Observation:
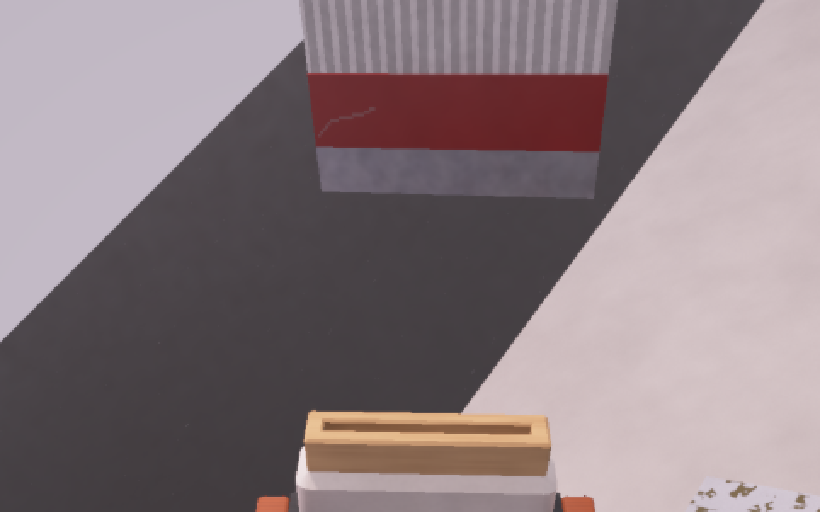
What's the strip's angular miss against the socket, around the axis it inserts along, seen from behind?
9 degrees clockwise
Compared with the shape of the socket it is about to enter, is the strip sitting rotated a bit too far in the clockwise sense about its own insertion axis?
Yes
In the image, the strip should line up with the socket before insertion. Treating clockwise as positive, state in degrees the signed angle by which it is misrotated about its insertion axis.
+9°
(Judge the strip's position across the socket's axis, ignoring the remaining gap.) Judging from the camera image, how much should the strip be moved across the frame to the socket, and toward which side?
1.9 mm toward the left
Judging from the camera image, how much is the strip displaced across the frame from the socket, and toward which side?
1.9 mm toward the right
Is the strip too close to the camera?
Yes.
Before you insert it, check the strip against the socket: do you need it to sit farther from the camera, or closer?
Farther
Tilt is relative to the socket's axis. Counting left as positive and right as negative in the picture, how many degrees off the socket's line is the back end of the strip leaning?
3°
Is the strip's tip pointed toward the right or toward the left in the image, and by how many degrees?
Toward the right, 3°
